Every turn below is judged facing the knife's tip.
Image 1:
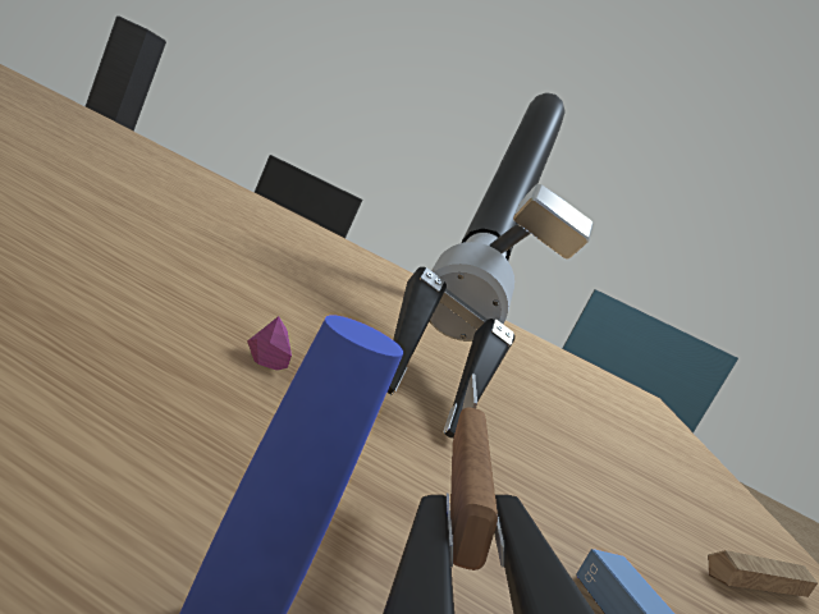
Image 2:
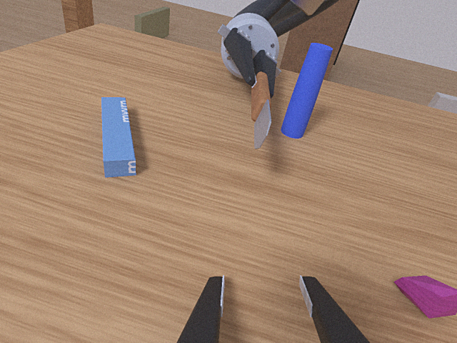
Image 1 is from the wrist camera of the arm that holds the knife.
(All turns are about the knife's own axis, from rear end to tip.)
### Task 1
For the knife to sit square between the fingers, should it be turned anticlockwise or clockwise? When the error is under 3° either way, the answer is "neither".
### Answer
clockwise

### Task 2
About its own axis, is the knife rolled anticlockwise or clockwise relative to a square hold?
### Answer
anticlockwise
